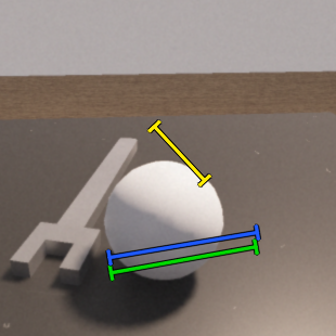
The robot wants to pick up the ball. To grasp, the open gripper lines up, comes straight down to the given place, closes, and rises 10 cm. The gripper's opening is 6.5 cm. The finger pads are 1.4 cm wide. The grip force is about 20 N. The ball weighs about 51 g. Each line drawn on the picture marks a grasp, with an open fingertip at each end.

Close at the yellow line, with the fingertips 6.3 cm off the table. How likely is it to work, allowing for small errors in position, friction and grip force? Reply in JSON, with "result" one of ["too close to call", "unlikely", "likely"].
{"result": "unlikely"}
